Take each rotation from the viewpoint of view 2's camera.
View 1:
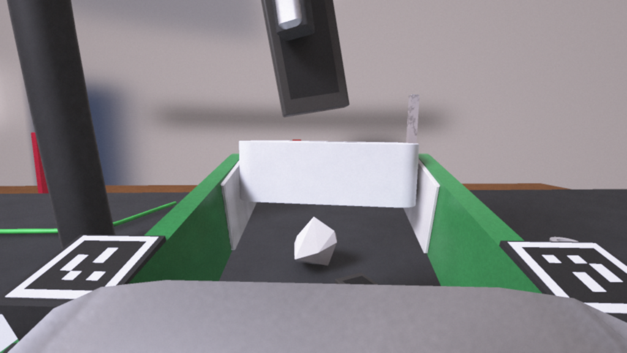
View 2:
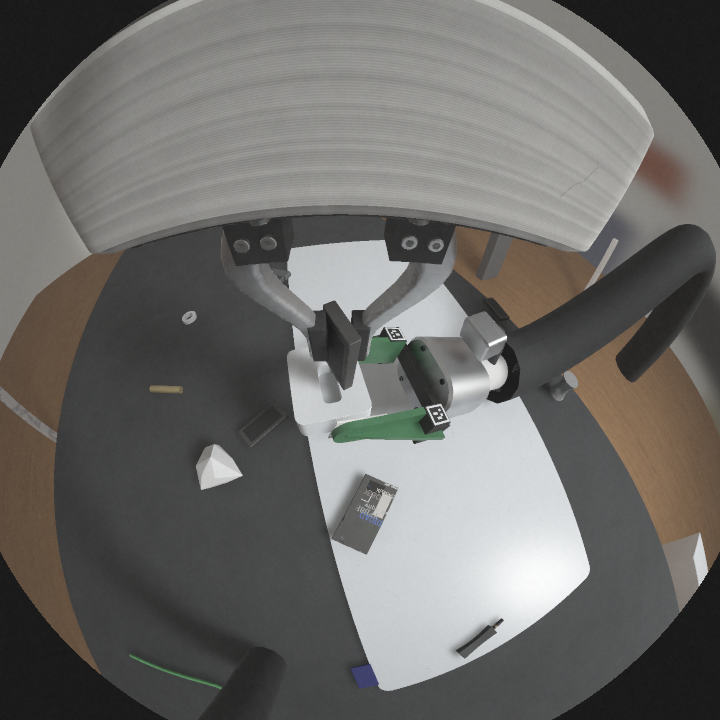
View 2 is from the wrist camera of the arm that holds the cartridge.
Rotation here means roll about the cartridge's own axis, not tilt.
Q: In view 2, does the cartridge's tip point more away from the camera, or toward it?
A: Away
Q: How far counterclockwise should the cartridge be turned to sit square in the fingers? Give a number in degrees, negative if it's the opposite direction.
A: -28
